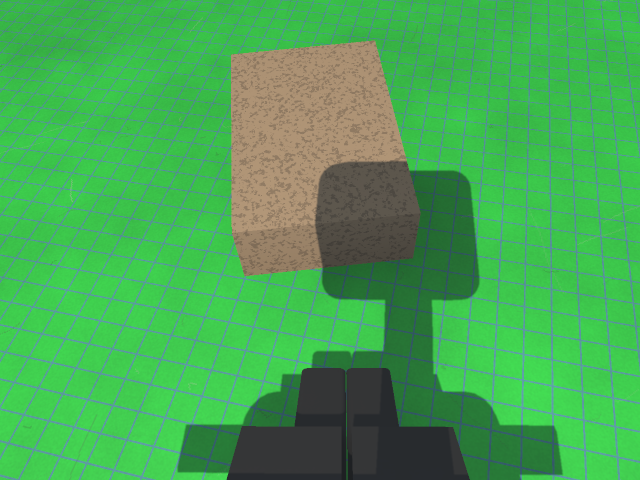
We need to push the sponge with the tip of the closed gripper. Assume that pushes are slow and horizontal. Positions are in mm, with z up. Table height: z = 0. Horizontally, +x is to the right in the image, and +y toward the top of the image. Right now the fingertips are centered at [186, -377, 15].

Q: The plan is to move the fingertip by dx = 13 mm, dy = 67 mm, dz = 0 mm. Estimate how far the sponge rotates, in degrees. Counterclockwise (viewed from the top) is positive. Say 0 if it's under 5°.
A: 9

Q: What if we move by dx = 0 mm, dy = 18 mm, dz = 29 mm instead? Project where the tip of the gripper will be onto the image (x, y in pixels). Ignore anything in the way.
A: [343, 272]
